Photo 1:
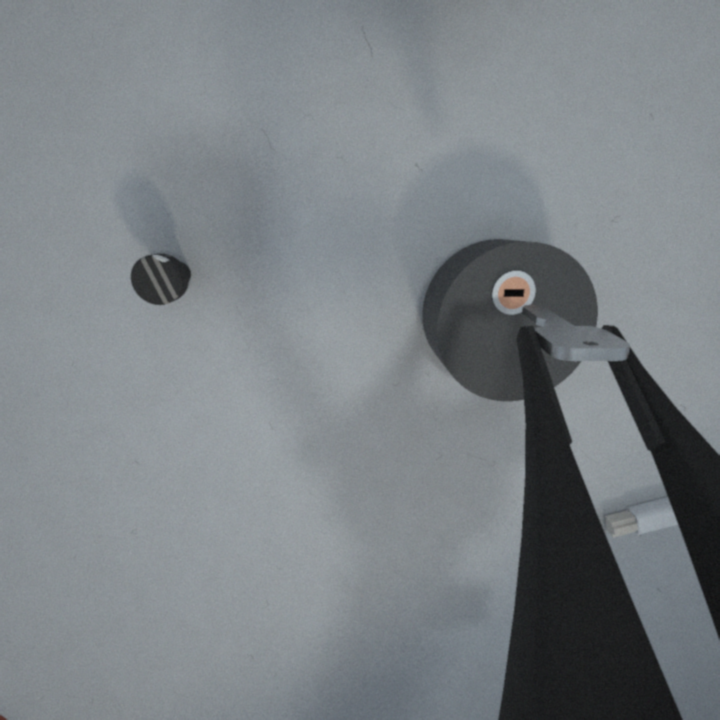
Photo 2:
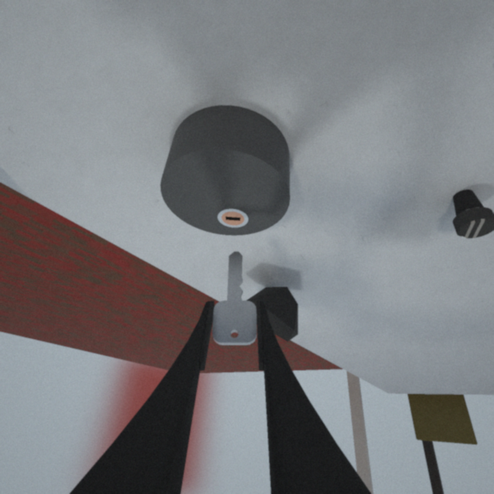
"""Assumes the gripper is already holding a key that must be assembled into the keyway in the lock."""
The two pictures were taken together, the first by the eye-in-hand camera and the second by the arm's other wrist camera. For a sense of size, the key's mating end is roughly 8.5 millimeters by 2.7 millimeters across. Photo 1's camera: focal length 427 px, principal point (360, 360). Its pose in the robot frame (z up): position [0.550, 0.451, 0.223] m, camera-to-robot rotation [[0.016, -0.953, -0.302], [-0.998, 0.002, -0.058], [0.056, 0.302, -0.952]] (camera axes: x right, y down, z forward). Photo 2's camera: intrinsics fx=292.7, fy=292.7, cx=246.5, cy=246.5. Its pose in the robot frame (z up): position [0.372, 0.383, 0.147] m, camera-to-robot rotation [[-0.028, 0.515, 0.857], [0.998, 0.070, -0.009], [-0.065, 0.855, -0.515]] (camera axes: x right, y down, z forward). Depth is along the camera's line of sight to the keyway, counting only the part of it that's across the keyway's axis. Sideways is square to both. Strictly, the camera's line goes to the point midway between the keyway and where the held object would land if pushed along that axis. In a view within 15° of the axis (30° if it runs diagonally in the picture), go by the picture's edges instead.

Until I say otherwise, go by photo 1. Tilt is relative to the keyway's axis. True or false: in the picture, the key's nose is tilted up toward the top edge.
True
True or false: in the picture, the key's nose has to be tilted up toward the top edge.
False
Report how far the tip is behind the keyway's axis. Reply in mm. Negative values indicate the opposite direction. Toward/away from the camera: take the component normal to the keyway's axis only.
-3.5
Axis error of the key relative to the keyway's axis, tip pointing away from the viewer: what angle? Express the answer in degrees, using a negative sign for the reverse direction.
2
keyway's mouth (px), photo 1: (514, 293)
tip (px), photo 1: (528, 308)
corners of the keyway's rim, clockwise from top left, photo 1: (504, 289), (524, 289), (523, 296), (503, 296)
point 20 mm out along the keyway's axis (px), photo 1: (533, 300)
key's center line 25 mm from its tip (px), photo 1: (555, 326)
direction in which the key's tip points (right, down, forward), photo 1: [0.01, -0.36, 0.93]
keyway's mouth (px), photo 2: (232, 218)
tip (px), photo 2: (236, 252)
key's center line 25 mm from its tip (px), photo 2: (235, 291)
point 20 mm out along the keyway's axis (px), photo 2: (229, 245)
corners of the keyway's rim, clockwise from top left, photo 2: (225, 216), (240, 217), (240, 220), (225, 219)
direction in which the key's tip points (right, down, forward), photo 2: [0.00, -0.82, 0.57]
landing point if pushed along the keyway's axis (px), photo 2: (239, 217)
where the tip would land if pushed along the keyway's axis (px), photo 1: (503, 297)
